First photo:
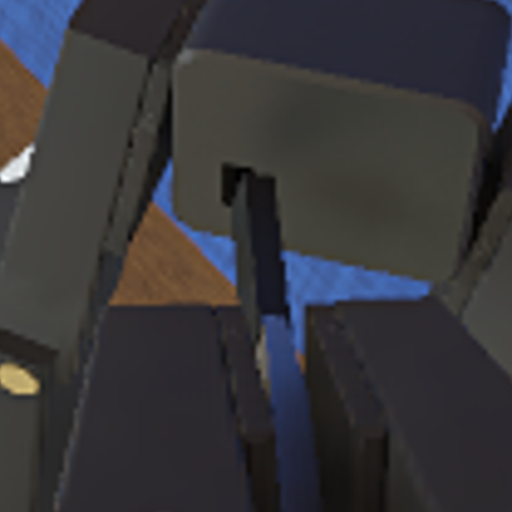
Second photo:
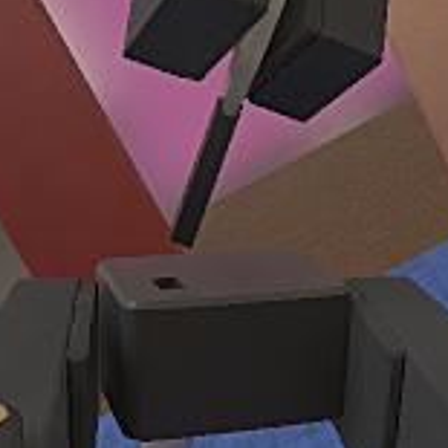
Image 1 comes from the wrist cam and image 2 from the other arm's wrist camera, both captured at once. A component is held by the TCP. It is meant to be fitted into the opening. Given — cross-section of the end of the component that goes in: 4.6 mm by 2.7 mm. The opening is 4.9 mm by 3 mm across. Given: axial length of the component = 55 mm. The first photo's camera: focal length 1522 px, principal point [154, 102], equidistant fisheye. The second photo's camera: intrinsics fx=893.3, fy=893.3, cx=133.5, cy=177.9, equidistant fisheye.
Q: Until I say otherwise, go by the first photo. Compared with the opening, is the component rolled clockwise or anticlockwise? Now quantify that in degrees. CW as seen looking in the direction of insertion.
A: Hard to tell from this view: probably between 16° clockwise and 14° anticlockwise. A closer look or another angle would help.

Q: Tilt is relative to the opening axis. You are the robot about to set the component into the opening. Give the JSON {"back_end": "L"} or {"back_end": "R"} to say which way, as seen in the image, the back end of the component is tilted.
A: {"back_end": "R"}

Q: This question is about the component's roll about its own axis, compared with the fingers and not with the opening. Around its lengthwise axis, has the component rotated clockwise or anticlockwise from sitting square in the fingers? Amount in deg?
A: Hard to tell from this view: probably between 16° clockwise and 15° anticlockwise. I'd look again from closer, or from another side.

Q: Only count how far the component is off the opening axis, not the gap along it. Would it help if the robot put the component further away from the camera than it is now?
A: Yes
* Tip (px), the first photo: [251, 192]
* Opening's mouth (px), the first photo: [237, 187]
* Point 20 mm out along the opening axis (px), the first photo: [167, 349]
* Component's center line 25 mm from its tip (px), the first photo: [276, 433]
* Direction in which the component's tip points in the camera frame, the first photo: [-0.03, -0.65, 0.76]
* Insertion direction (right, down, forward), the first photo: [0.31, -0.60, 0.74]
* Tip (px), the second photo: [179, 241]
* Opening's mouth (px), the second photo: [167, 283]
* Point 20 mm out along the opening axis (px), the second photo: [168, 106]
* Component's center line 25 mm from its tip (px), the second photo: [252, 37]
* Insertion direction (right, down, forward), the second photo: [0.01, 0.99, 0.15]
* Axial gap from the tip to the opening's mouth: 4.0 mm
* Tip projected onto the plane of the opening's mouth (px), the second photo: [179, 274]
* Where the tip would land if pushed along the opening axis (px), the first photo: [264, 162]

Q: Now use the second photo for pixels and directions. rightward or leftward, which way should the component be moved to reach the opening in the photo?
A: leftward

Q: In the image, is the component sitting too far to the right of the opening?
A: Yes
